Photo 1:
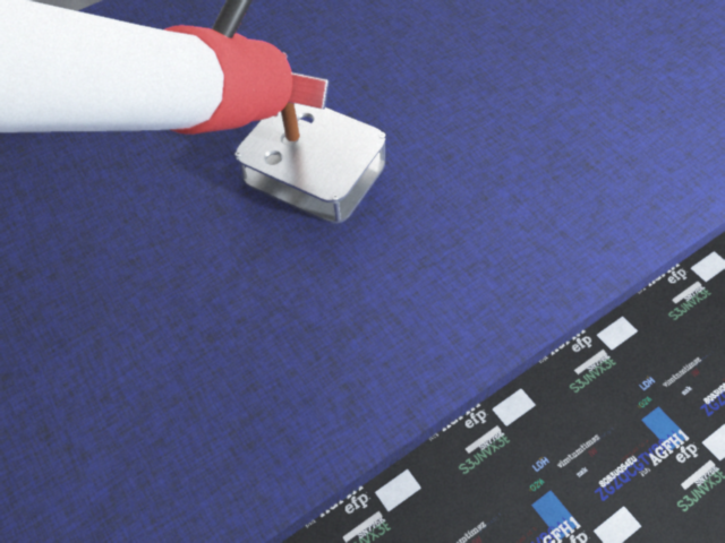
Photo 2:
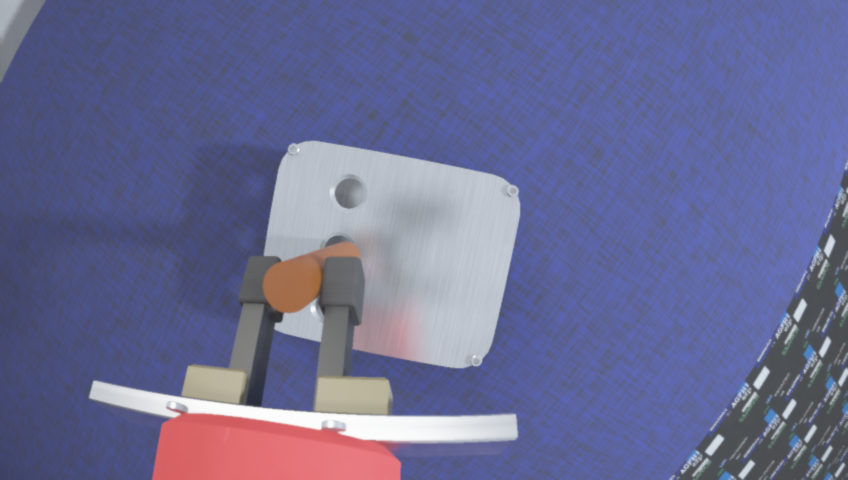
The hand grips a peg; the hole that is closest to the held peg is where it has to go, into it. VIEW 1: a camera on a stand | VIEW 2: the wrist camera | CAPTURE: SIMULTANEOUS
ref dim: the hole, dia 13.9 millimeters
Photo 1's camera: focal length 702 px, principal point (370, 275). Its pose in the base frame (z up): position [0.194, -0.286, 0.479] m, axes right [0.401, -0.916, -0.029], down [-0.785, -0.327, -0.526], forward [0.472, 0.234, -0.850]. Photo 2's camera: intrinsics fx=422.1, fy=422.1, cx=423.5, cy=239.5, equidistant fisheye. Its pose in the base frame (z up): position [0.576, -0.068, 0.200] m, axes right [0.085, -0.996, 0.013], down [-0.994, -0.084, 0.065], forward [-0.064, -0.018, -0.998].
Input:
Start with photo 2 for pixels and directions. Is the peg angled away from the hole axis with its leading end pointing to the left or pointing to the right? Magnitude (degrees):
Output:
Right, 0.7 degrees
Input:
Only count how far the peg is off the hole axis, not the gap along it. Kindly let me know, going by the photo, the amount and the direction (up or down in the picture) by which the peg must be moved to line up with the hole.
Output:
Up, 2.0 mm
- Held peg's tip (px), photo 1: (292, 136)
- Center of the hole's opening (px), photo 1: (289, 138)
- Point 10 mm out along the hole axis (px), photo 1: (288, 130)
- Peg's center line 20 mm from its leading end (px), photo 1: (289, 119)
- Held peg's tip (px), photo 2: (345, 256)
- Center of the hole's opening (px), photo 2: (337, 251)
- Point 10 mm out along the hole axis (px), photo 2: (333, 253)
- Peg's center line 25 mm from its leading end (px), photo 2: (333, 263)
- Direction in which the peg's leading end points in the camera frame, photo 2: [0.00, -0.06, 1.00]
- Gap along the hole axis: 6.0 mm
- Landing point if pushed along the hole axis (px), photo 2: (348, 255)
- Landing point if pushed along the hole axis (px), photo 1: (293, 140)
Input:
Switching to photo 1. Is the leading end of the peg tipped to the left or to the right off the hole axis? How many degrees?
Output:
Right, 0.4 degrees
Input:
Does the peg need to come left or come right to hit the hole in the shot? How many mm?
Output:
Left, 3.0 mm
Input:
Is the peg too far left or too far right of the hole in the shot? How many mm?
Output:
Right, 3.0 mm
